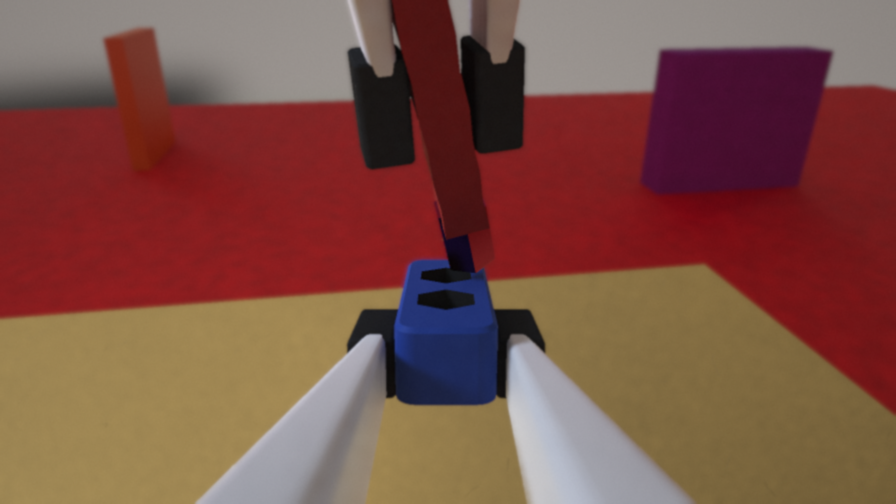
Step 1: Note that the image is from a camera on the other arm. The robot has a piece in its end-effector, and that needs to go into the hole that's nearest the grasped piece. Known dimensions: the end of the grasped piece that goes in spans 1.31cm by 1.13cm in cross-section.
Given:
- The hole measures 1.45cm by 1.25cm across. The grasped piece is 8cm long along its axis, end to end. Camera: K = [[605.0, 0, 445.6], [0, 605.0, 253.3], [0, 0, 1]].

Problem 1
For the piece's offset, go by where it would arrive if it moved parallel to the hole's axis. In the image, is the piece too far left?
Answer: No
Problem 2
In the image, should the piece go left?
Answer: Yes
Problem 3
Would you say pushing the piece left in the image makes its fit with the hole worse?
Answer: No
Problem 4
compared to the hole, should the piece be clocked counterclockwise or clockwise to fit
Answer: clockwise
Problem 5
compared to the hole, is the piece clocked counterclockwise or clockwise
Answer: counterclockwise
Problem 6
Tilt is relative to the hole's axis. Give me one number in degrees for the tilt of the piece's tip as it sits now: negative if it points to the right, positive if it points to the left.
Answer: -10°
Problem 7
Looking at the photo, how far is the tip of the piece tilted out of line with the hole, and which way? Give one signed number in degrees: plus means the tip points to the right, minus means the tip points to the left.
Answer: 10°
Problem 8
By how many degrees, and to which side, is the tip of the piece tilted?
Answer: 10° to the right
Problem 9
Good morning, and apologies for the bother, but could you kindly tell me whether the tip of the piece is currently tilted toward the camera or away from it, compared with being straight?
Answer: Away
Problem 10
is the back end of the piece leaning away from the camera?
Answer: no
